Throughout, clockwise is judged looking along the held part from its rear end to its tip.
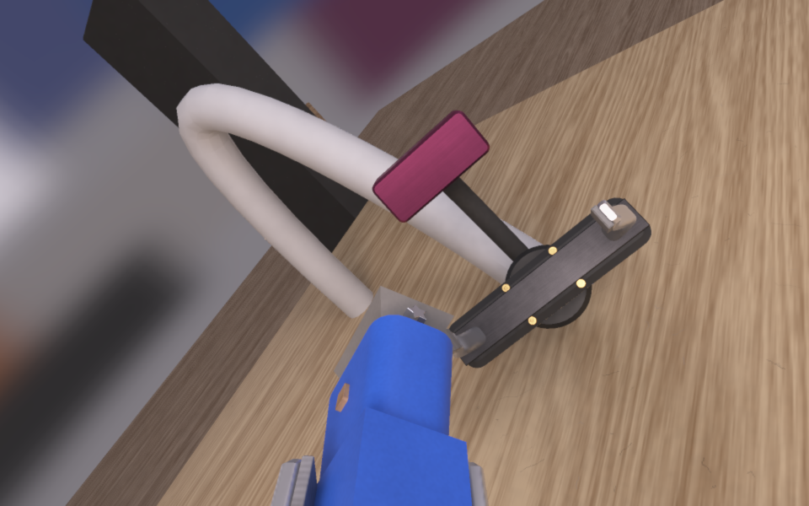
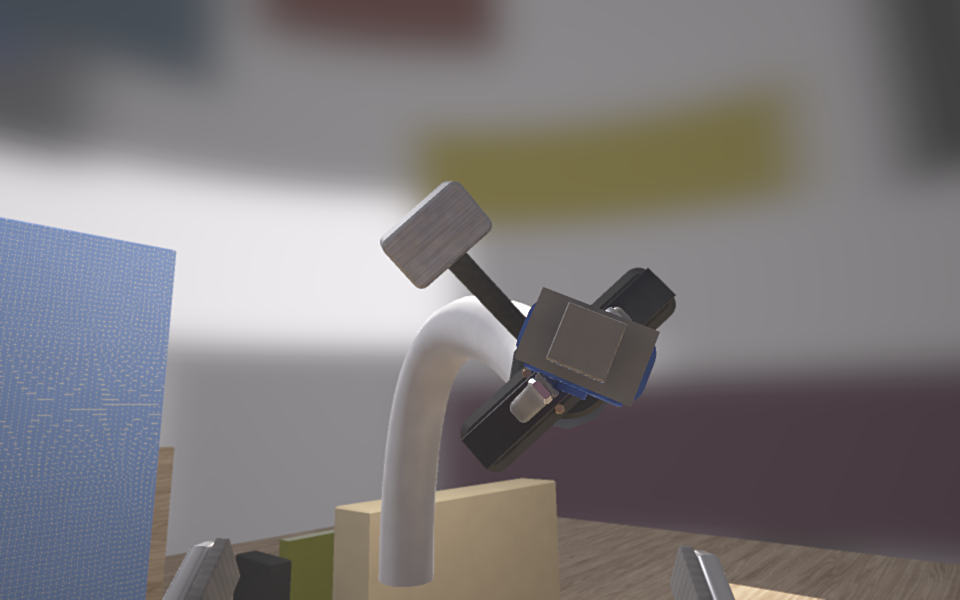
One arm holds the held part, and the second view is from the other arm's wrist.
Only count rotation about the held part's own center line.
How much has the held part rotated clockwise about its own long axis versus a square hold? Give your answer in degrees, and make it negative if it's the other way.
25
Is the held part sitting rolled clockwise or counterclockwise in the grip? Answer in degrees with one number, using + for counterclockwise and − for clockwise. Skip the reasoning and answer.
-25
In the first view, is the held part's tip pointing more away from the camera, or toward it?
Away
